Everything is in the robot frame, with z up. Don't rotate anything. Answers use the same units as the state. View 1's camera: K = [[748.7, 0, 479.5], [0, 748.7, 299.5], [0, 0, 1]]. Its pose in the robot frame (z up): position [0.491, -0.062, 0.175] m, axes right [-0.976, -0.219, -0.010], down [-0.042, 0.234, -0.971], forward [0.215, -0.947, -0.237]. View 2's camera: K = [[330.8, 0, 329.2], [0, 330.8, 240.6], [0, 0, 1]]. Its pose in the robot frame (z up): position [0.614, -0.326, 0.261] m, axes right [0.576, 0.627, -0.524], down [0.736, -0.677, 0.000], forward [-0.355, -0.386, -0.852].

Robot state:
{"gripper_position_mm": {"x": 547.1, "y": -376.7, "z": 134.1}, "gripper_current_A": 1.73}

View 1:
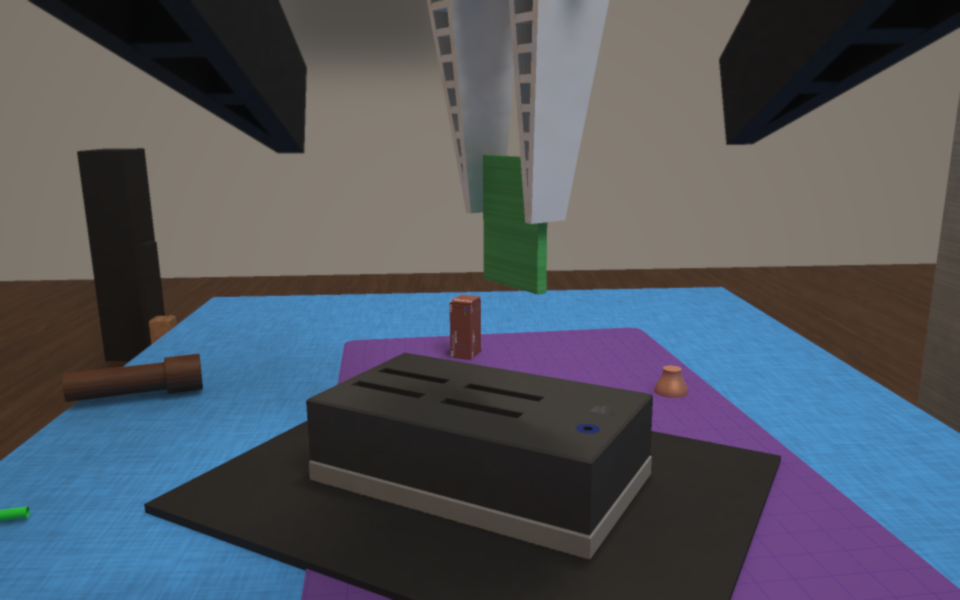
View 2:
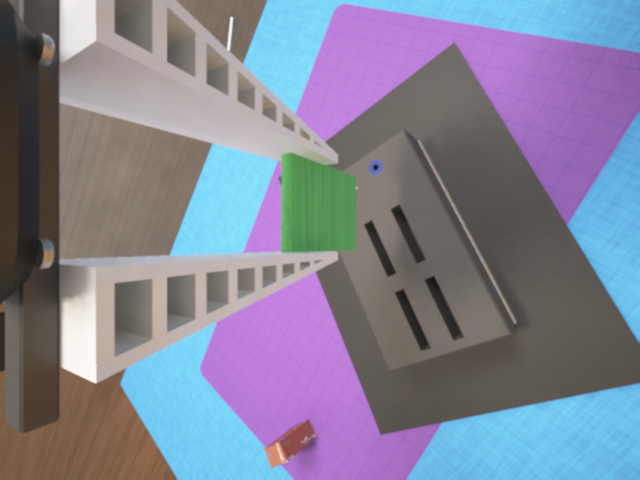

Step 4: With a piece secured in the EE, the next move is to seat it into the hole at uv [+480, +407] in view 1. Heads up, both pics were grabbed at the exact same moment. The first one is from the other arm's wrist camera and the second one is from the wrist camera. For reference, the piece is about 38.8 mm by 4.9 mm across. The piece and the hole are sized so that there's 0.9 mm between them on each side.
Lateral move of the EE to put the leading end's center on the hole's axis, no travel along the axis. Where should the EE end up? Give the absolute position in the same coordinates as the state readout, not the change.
{"x": 562.2, "y": -374.8, "z": 134.1}

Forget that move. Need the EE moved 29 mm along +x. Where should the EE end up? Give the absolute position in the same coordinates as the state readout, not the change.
{"x": 576.1, "y": -376.7, "z": 134.1}
